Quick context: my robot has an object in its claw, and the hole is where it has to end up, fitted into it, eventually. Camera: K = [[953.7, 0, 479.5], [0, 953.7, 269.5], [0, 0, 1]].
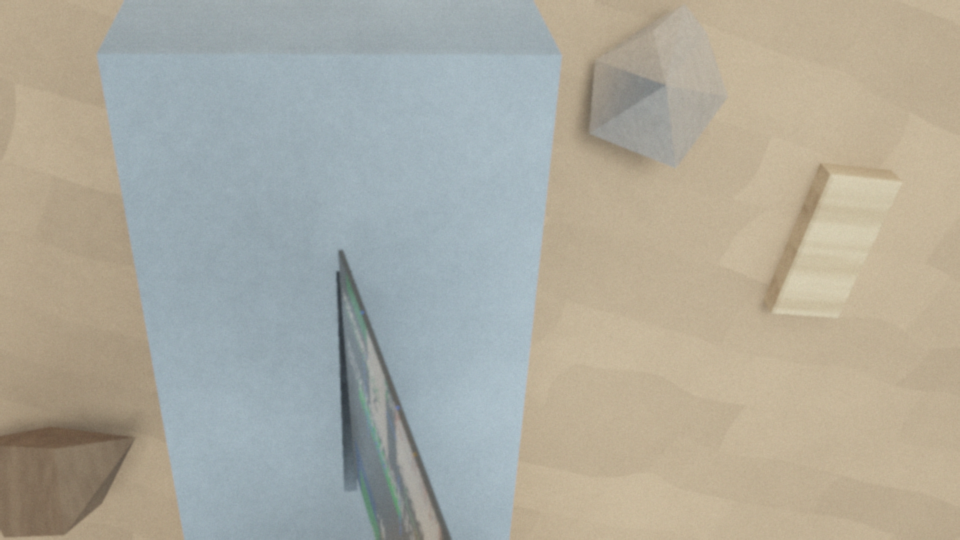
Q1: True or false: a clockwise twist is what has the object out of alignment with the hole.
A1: False

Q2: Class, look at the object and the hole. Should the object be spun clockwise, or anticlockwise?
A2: clockwise

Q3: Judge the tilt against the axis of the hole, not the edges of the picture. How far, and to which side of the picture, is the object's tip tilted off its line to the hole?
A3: 11° to the left

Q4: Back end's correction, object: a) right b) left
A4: b

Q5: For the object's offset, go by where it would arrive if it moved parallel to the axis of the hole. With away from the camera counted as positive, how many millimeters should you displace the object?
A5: 8 mm

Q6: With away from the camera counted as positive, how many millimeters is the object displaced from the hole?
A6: -8 mm

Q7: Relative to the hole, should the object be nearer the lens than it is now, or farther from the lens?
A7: Farther
